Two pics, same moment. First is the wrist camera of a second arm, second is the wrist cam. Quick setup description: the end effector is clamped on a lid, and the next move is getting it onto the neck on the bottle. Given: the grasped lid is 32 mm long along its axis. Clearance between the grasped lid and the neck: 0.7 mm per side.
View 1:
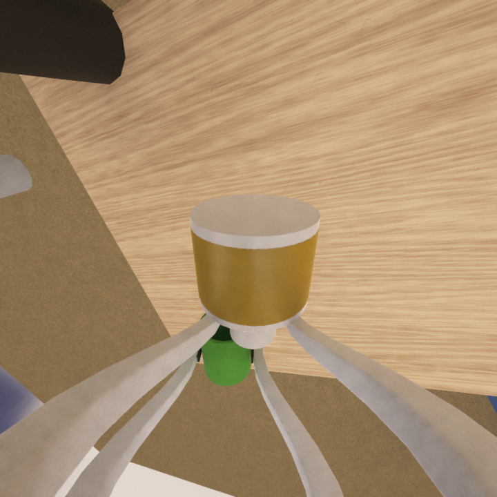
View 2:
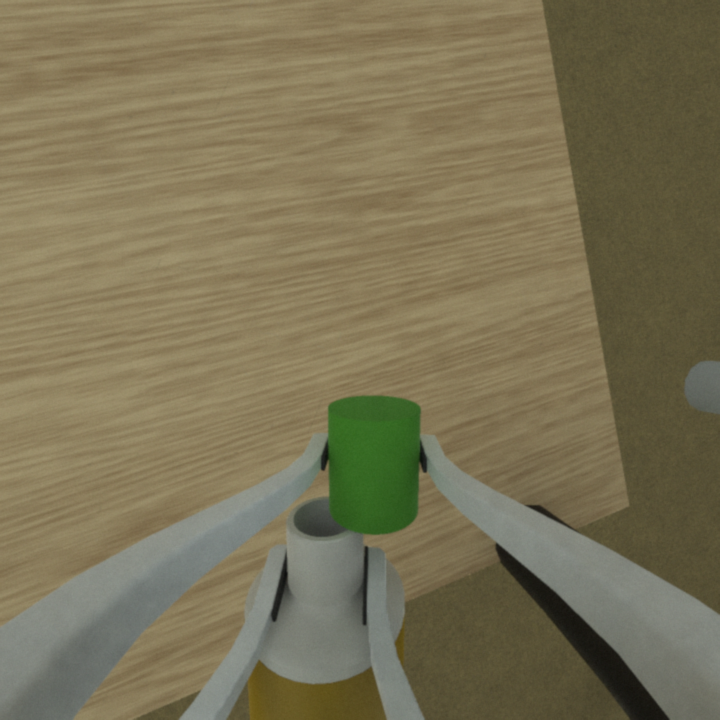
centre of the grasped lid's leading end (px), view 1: (225, 322)
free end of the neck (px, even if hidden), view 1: (252, 330)
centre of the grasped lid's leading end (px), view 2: (373, 506)
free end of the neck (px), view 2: (325, 516)
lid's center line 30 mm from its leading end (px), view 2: (374, 412)
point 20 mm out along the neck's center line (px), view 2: (324, 451)
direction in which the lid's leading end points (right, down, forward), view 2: [0.00, 0.99, 0.14]
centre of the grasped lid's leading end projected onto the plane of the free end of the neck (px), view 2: (373, 507)
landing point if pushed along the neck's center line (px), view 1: (225, 321)
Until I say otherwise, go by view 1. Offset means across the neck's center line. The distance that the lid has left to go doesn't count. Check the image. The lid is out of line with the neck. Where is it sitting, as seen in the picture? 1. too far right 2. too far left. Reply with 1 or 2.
2
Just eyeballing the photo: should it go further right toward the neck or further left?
It should go further right.
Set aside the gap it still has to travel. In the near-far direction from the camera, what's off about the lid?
It's too far from the camera.
